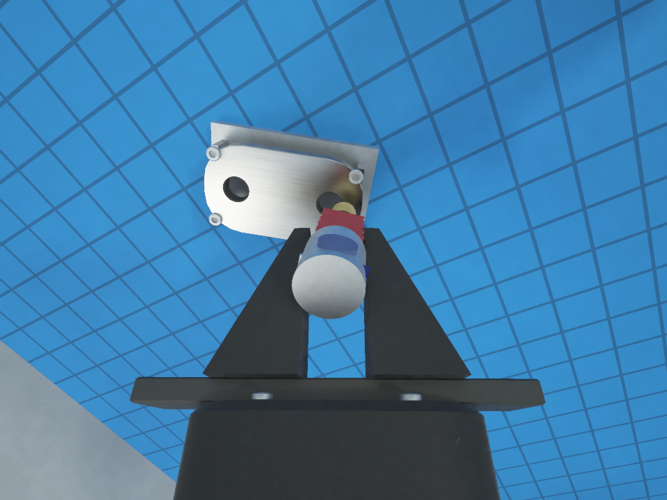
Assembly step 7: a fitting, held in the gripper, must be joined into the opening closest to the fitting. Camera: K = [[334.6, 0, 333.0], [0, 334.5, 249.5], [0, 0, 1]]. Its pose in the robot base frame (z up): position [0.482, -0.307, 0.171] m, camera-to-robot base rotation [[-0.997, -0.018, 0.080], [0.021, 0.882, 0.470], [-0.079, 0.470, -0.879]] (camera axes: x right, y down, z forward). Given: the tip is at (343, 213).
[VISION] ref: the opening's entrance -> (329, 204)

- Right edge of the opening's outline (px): (341, 207)
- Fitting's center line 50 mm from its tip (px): (333, 264)
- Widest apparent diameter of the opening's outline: 24 px
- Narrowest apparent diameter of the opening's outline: 23 px
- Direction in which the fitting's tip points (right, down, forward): [0.09, -0.41, 0.91]
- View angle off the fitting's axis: 18.2°
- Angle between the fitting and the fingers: 36.0°
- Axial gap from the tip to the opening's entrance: 8.4 mm
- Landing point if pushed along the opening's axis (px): (344, 206)

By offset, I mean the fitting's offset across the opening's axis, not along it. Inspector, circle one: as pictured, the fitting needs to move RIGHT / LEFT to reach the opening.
Left

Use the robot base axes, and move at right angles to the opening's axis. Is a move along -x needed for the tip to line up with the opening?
No

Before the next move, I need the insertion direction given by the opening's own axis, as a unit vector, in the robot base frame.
[0.00, 0.00, -1.00]

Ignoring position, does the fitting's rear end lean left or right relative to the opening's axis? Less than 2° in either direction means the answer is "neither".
neither

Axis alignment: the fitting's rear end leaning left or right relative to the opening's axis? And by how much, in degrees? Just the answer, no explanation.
Left, 1.3°

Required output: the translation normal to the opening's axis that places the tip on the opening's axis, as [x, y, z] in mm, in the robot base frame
[7.0, -0.9, 0.0]

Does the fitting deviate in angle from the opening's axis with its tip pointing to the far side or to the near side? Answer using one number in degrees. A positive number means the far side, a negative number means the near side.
3.8

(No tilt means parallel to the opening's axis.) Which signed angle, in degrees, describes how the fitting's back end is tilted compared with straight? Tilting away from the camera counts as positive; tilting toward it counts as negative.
-3.8°
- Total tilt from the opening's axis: 4.0°
